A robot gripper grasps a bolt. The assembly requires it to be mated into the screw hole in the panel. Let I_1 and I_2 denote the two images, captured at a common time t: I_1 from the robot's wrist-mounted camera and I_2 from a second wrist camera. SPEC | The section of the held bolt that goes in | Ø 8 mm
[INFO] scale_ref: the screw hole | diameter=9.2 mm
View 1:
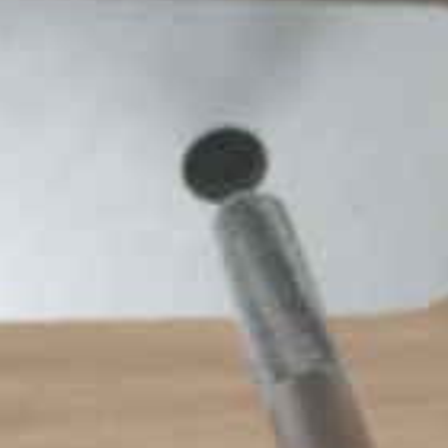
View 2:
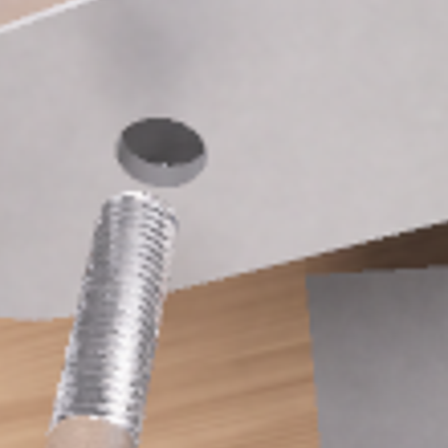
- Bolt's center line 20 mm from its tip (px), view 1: (291, 346)
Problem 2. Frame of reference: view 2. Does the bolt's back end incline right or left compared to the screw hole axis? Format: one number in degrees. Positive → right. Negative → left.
0
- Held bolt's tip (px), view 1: (250, 222)
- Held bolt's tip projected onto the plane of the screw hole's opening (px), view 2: (151, 151)
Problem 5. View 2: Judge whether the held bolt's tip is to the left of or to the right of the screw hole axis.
Left
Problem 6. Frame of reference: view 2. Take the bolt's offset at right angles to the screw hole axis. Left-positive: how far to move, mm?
-1 mm
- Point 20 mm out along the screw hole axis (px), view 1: (263, 277)
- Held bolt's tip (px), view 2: (137, 220)
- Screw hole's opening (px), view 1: (224, 166)
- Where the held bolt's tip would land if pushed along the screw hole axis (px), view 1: (231, 170)
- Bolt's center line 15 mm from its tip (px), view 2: (114, 333)
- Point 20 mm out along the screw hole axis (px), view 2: (132, 298)
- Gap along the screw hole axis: 10 mm
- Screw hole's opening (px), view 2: (161, 153)
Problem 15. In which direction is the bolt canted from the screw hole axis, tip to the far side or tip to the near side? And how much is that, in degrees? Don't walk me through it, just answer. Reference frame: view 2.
Far side, 1 deg
